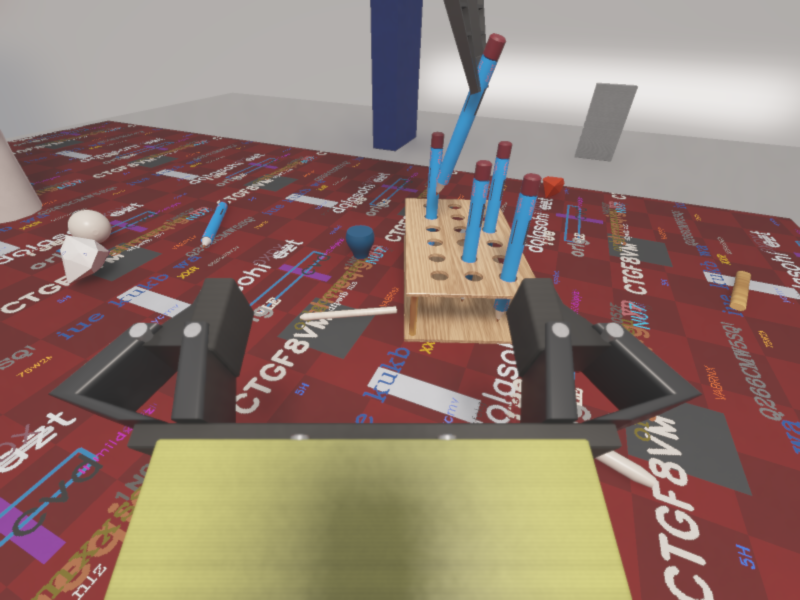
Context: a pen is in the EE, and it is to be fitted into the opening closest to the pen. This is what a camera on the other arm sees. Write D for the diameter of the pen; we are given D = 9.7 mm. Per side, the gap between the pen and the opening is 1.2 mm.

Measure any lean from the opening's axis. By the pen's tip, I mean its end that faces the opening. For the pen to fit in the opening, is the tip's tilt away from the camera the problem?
Yes
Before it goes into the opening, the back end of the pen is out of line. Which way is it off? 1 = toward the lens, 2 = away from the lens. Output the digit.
1
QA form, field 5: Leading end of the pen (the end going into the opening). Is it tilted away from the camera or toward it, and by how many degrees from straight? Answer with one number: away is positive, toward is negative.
13.3°
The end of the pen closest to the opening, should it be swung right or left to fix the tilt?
It should be swung right.
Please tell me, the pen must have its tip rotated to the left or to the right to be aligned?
To the right.
